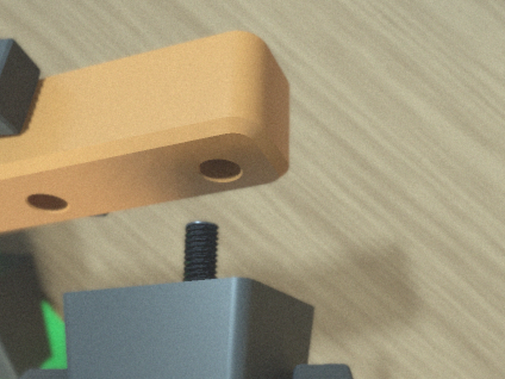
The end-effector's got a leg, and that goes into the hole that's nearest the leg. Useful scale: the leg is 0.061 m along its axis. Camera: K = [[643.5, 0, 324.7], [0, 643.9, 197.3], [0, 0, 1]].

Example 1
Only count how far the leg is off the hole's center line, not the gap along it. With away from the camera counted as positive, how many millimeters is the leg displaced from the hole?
8.4 mm
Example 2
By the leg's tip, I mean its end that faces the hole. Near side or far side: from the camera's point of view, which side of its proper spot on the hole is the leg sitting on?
Far side
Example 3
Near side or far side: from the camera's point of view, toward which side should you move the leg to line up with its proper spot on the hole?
Near side
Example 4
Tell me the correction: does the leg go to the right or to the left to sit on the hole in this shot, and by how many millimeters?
To the right, 2.3 millimeters
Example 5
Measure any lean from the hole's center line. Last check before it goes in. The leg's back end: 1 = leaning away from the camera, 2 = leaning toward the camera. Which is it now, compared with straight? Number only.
1
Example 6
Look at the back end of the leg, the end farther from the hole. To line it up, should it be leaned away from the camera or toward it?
Toward it
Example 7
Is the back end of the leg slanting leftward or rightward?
It slants rightward.
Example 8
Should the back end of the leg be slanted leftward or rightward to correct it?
It should be slanted leftward.
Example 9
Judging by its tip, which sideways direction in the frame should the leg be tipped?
Right
